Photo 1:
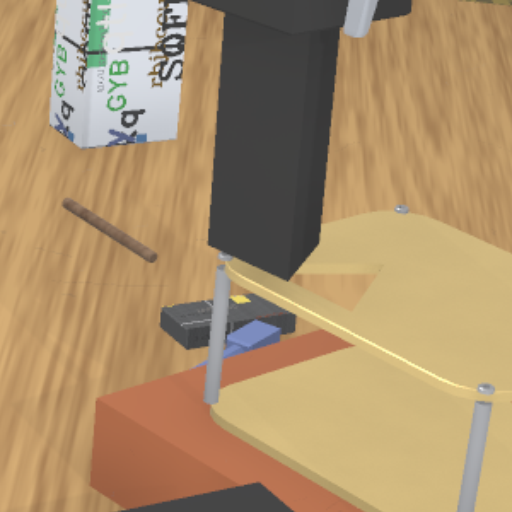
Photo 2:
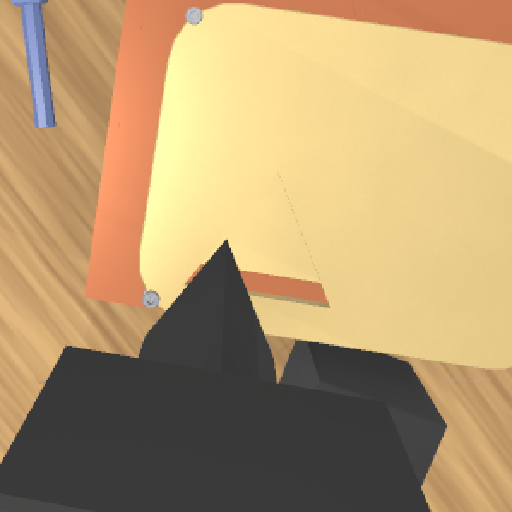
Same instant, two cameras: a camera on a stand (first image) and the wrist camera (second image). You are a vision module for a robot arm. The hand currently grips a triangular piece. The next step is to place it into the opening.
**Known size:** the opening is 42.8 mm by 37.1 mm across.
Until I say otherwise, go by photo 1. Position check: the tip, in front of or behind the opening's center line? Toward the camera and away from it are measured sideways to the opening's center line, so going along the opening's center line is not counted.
in front
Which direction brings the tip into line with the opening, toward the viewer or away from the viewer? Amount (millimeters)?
4 mm away
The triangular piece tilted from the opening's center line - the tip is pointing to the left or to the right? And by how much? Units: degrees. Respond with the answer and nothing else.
1° right
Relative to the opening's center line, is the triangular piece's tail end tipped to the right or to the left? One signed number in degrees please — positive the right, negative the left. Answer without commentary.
-1
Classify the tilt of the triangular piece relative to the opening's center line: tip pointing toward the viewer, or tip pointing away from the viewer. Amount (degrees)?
1° toward
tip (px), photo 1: (271, 256)
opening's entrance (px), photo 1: (331, 279)
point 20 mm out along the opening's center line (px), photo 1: (338, 220)
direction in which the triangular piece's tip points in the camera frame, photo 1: [-0.07, 0.89, 0.44]
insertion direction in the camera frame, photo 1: [-0.09, 0.88, 0.47]
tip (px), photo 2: (214, 311)
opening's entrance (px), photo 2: (263, 255)
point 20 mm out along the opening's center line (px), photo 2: (270, 281)
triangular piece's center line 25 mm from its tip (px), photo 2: (211, 354)
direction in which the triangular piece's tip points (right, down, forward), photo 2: [0.06, -0.09, 0.99]
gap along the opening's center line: 7 mm
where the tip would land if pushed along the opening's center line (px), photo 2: (214, 301)
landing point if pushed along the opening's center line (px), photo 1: (269, 276)
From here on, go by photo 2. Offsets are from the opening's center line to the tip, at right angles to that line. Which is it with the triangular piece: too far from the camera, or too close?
Too far from the camera, 12 mm.
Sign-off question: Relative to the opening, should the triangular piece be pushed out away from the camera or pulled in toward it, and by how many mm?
In toward the camera, 12 mm
